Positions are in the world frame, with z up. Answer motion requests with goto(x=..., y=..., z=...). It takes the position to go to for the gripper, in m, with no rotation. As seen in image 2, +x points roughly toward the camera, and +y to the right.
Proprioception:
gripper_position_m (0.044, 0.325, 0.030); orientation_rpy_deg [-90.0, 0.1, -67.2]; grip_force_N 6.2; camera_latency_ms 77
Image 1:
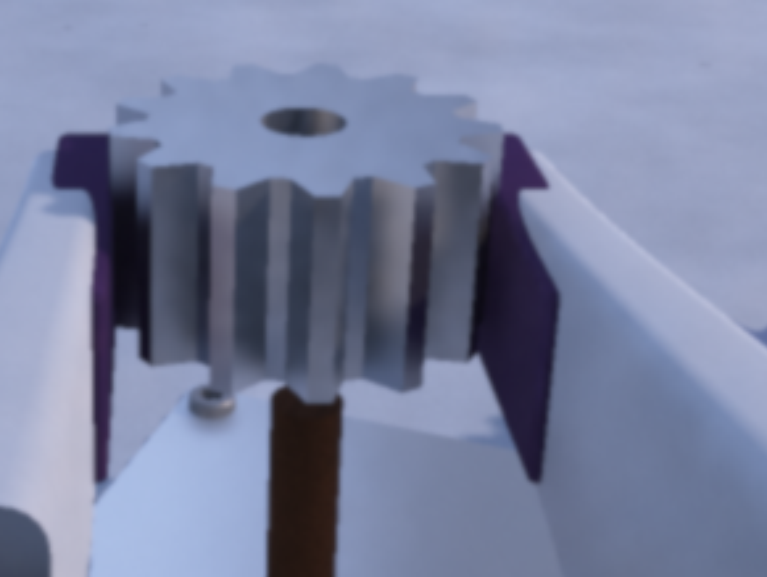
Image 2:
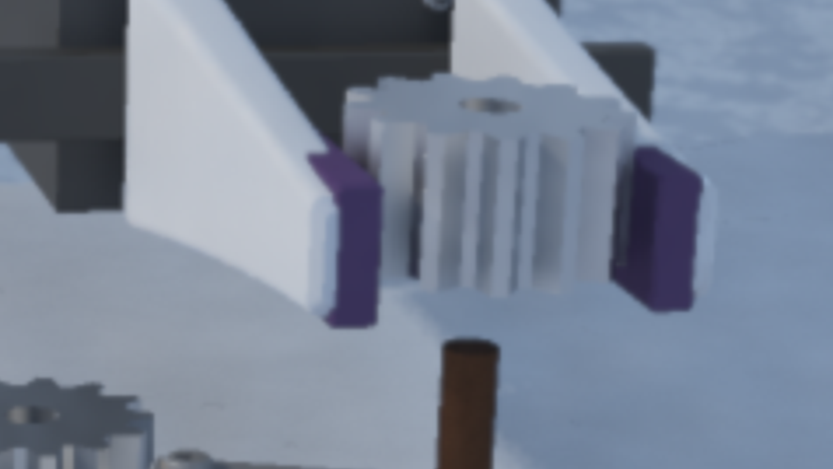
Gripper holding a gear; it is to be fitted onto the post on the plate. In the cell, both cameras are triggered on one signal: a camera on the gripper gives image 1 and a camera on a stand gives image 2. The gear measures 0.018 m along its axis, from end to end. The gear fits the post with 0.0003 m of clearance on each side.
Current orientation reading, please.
[-90.0, 0.1, -67.2]
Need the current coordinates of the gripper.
(0.044, 0.325, 0.030)
